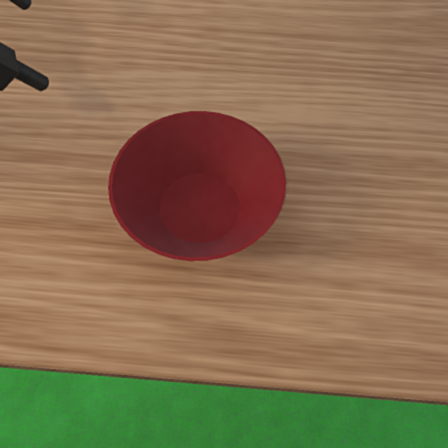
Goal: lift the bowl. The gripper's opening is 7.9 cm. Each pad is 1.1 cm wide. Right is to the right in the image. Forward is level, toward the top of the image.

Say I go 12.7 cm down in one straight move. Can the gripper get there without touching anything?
Yes
